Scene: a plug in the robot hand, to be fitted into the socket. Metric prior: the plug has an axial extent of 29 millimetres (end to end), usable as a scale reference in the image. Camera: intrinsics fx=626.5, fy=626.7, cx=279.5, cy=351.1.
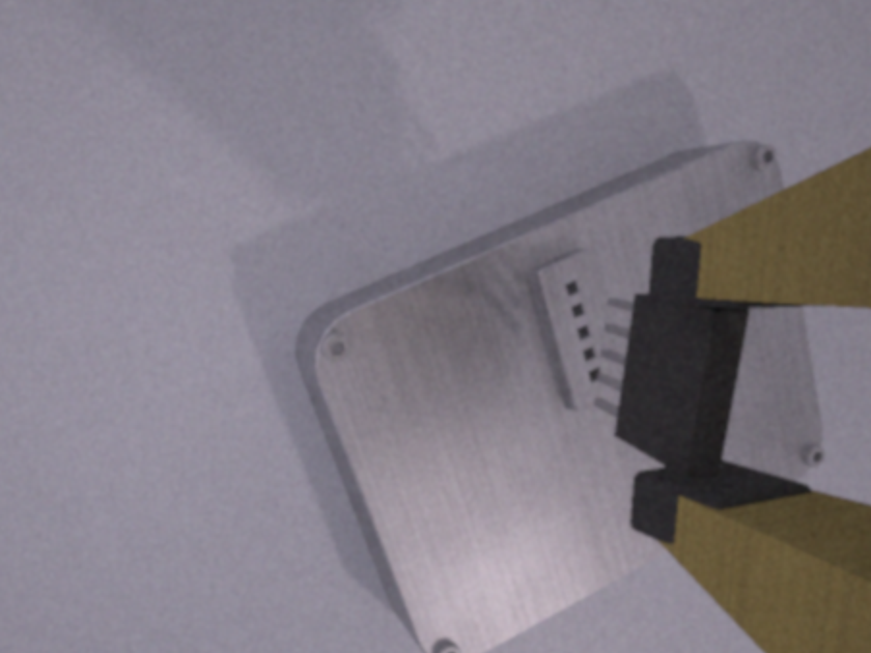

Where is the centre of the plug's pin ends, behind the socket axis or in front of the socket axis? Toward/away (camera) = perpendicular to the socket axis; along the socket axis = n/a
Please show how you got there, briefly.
Leading end at (604, 352), socket at (584, 332)
Gap along the axis ≈ 10.0 mm
Pushed straight in, it lands at (570, 344)
Its miss has a component of 10.9 px toward the viewer
Scale that way ≈ 3.96 px/mm
Offset = 10.9 / 3.96 = 2.8 mm
Answer: in front
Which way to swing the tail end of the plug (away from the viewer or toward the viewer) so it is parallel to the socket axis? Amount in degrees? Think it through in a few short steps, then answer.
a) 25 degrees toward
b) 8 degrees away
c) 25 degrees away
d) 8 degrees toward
If it were straight, the plug would be seen about 42° from end-on
It's seen about 34° from end-on
Its tail end leans 42 - 34 = 8° toward the viewer, so its leading end points away from the viewer
Answer: b
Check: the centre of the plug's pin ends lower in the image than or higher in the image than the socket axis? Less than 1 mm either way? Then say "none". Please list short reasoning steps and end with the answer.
Leading end at (604, 352), socket at (584, 332)
Gap along the axis ≈ 10.0 mm
Pushed straight in, it lands at (570, 344)
Its miss has a component of 14.6 px toward the bottom of the picture
Scale that way ≈ 4.74 px/mm
Offset = 14.6 / 4.74 = 3.1 mm
Answer: lower
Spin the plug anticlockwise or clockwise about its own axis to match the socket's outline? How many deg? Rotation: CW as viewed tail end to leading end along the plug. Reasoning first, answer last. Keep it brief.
Across its leading end, its midline runs from (597, 405) to (611, 297)
Matched to the socket, that would run from (617, 401) to (591, 301)
So it's rolled about 22° clockwise
Answer: 22 degrees anticlockwise
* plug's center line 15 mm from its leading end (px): (654, 371)
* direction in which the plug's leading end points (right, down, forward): [-0.08, -0.22, 0.97]
